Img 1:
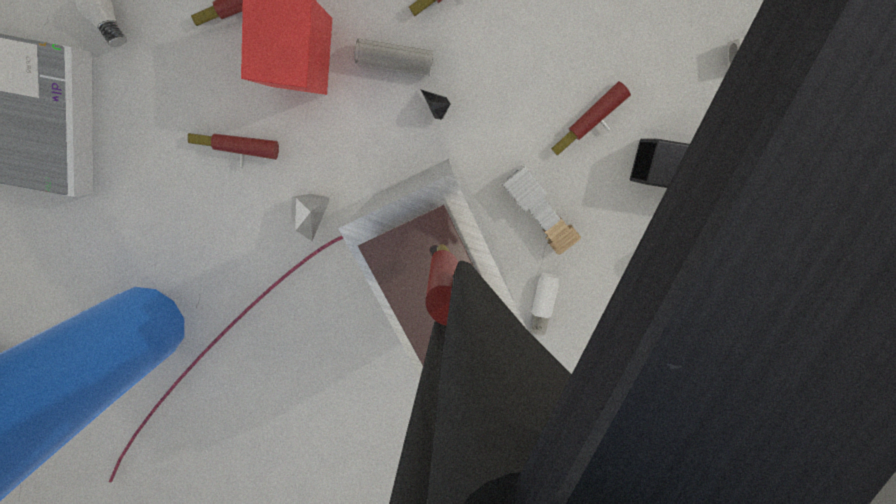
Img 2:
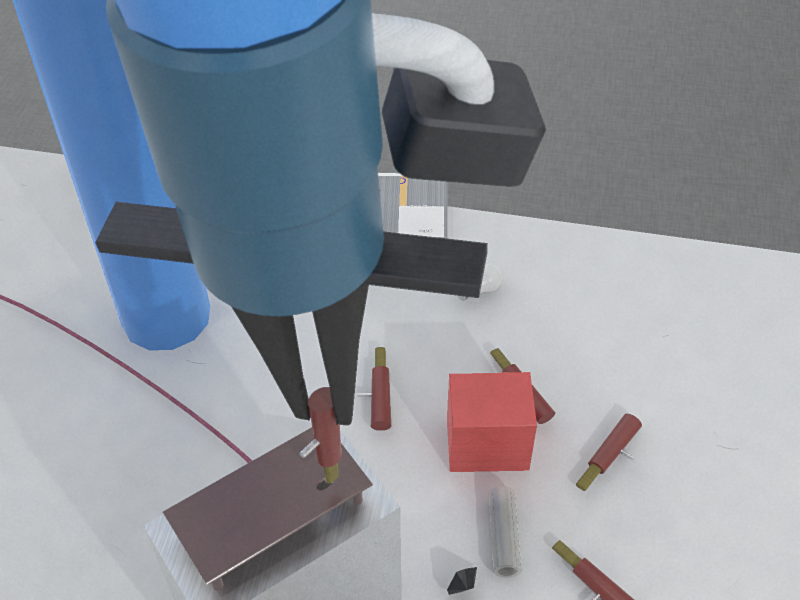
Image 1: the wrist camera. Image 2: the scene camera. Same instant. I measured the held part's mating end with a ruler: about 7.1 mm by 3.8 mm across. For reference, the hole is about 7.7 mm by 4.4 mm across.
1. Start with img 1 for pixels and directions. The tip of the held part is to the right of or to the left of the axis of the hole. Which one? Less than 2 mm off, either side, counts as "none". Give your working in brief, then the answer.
Tip at (444, 251), hole at (436, 253)
Gap along the axis ≈ 10.3 mm
Pushed straight in, it lands at (444, 245)
Its miss has a component of 7.9 px to the right
Scale that way ≈ 2.28 px/mm
Offset = 7.9 / 2.28 = 3.5 mm
Answer: right
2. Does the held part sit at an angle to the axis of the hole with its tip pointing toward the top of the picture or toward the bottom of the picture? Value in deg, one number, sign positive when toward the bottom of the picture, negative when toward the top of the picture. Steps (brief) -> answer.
Tip at (444, 251)
50 mm back along its center line: (445, 292)
If it were straight, that would be at (445, 292)
The difference has a component of 0.1 px toward the bottom of the picture
At about 3.06 px/mm, that's 0.1 / 3.06 = 0.0 mm
Its rear end leans asin(0.0 / 50) = 0° that way
Answer: 0
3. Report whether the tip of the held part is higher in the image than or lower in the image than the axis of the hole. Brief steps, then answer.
Tip at (444, 251), hole at (436, 253)
Gap along the axis ≈ 10.3 mm
Pushed straight in, it lands at (444, 245)
Its miss has a component of 8.3 px toward the top of the picture
Scale that way ≈ 2.21 px/mm
Offset = 8.3 / 2.21 = 3.8 mm
Answer: higher
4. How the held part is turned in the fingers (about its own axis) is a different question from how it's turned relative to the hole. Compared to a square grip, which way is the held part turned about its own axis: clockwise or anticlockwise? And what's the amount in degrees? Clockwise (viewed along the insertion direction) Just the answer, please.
clockwise, 30°
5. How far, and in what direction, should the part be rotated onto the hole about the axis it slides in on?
14 degrees clockwise
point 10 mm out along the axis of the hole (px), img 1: (436, 259)
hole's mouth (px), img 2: (324, 484)
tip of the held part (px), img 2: (332, 477)
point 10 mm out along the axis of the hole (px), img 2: (322, 472)
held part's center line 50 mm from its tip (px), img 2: (324, 414)
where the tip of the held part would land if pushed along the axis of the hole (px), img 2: (333, 489)
